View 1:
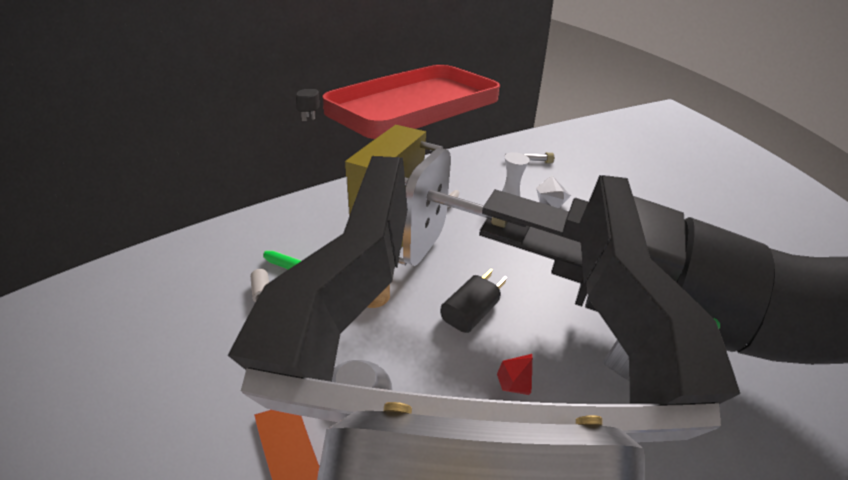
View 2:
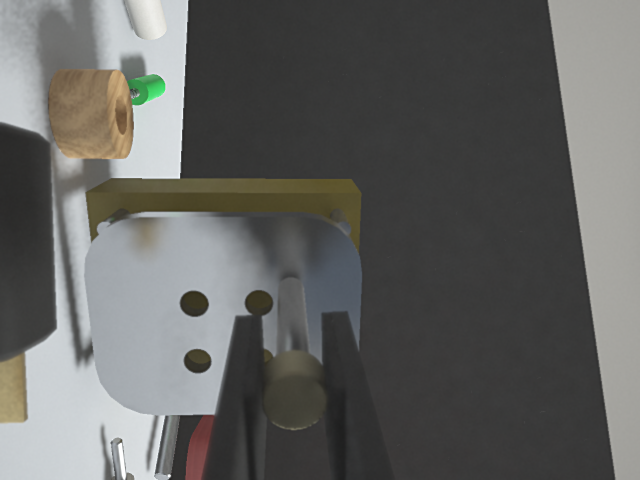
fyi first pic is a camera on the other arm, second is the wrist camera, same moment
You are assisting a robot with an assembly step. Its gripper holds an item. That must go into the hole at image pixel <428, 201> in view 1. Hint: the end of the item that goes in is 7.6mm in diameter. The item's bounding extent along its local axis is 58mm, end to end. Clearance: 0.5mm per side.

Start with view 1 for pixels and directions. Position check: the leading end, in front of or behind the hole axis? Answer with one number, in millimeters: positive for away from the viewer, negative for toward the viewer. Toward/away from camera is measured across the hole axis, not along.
-10.1
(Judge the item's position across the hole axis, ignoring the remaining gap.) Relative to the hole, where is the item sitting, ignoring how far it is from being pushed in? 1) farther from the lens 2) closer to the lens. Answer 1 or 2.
2
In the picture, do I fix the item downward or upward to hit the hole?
Fix it downward in the picture.
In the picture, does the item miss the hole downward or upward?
It misses upward in the picture.
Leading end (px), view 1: [428, 194]
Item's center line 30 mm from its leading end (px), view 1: [468, 206]
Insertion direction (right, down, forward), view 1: [-0.90, -0.30, 0.31]
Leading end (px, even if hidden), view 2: [290, 288]
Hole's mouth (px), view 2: [259, 303]
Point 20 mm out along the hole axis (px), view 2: [255, 333]
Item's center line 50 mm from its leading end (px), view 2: [294, 379]
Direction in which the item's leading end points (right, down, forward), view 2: [-0.06, -0.30, 0.95]
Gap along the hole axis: 2.3 mm
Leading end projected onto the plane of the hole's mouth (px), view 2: [290, 285]
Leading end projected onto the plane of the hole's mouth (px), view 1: [425, 193]
